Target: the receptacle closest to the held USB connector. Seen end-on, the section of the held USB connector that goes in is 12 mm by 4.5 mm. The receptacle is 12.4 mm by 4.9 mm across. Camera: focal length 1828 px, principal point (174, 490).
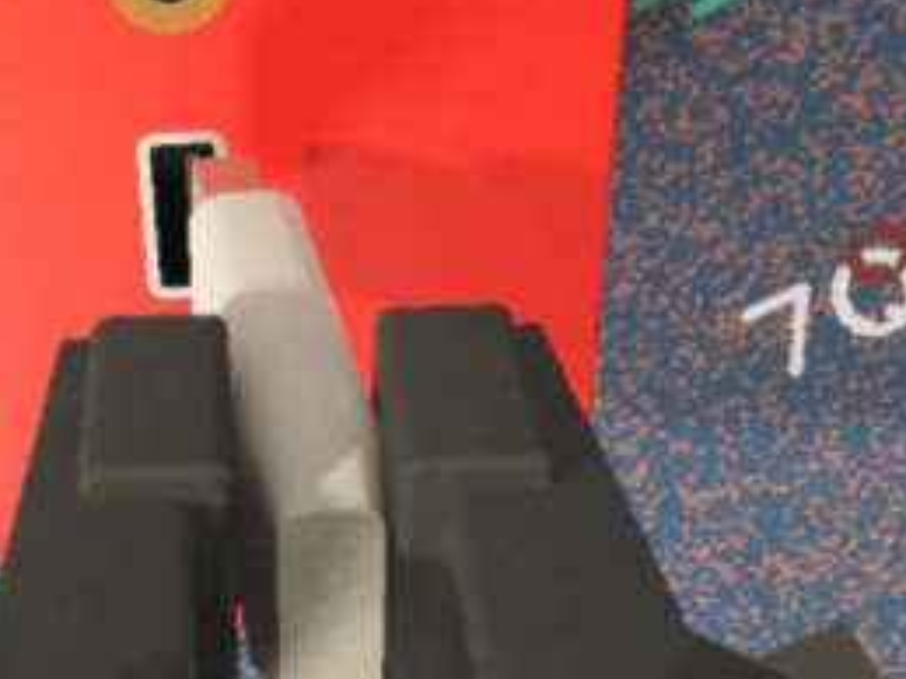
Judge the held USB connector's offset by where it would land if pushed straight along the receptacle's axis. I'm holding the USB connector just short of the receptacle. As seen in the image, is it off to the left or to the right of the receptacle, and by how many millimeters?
To the right, 3 mm
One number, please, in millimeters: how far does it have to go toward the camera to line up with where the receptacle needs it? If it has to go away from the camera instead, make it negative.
-3 mm
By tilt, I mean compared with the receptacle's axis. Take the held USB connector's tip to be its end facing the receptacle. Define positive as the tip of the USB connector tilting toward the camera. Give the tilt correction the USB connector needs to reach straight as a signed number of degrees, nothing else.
3.6
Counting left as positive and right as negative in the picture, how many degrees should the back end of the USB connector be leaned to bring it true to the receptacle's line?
5.7°
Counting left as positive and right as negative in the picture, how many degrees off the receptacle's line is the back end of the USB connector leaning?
-5.7°
